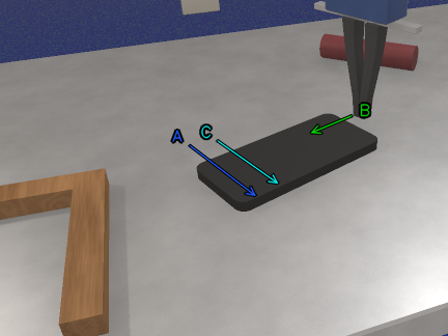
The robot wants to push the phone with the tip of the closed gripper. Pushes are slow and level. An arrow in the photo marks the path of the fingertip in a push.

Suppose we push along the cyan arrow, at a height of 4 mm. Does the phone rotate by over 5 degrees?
Yes.
